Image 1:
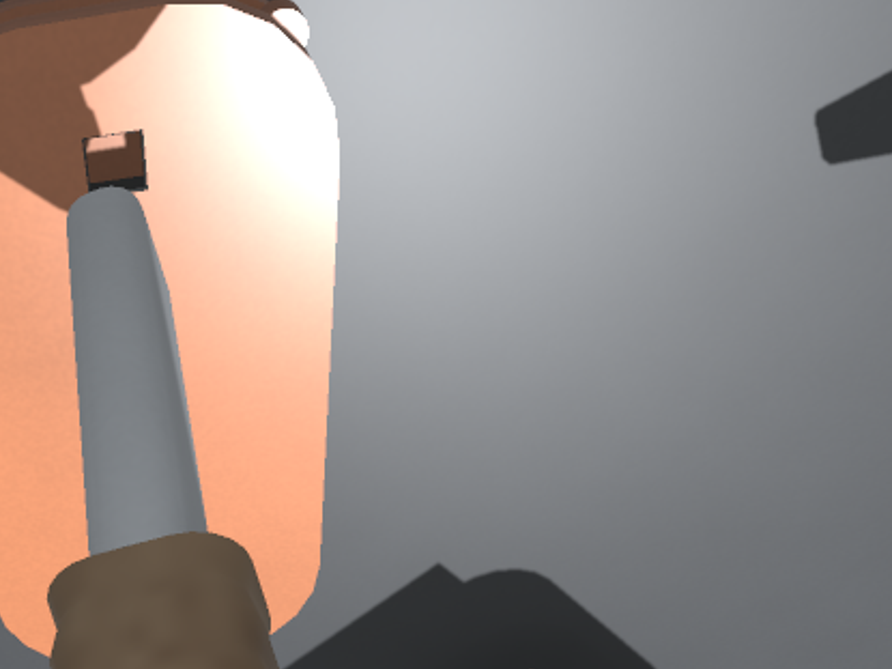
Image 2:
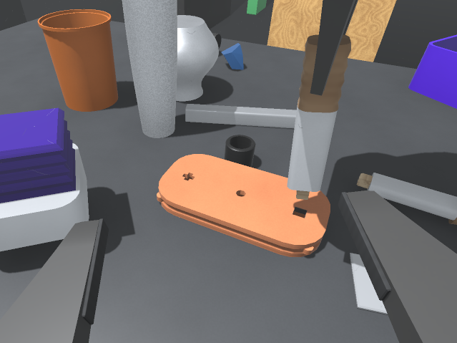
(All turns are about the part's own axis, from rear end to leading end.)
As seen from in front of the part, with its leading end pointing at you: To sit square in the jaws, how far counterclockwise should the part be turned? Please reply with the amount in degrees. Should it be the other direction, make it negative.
+12
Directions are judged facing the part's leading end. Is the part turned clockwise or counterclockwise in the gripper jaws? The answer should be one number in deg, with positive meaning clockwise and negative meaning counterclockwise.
+12
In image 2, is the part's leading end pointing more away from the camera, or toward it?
Away
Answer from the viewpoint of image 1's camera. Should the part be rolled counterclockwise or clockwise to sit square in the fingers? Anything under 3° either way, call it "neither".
Clockwise
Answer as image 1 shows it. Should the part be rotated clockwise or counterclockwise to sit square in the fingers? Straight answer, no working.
Clockwise
